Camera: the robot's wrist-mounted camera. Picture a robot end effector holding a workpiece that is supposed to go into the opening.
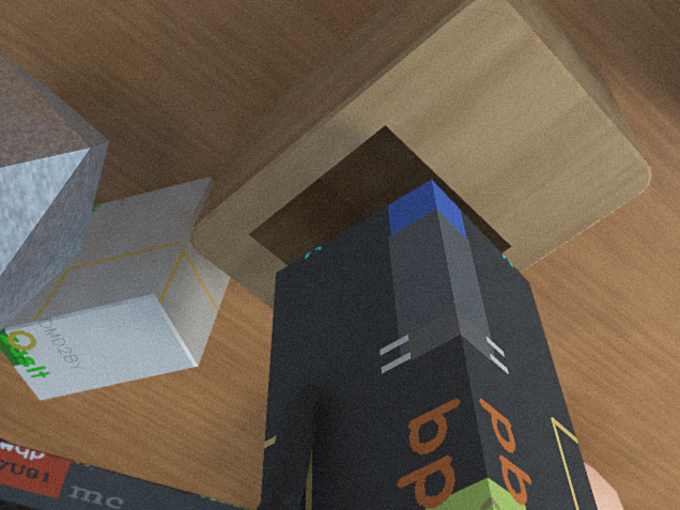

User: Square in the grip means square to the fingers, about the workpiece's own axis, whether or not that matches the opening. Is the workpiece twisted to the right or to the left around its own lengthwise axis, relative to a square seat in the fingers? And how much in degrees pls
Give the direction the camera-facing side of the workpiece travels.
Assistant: Right, 23°
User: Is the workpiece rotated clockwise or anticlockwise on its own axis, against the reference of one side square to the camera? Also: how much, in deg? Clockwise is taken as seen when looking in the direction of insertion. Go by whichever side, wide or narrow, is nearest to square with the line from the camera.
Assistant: Anticlockwise, 30°
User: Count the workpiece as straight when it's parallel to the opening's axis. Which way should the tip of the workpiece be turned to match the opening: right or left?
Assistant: Right
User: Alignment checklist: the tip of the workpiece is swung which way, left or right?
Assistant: left
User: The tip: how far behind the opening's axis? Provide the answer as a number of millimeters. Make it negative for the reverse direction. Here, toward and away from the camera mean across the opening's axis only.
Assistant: 7
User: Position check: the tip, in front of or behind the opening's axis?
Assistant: Behind
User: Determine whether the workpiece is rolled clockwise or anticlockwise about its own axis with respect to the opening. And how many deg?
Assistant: Clockwise, 7°
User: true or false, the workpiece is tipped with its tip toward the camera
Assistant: true
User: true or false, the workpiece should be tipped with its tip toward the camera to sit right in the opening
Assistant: false
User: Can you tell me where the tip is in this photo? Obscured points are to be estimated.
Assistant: (407, 275)
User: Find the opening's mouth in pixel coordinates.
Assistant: (381, 240)
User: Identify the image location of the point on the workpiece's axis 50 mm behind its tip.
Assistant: (433, 485)
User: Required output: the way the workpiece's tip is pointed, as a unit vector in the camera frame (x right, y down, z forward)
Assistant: [-0.13, -0.59, 0.80]
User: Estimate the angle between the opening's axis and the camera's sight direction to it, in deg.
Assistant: 38°
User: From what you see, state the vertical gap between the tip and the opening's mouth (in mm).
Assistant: 4 mm
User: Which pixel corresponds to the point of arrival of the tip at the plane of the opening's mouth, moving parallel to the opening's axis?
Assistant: (407, 264)
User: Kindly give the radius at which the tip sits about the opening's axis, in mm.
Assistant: 9 mm
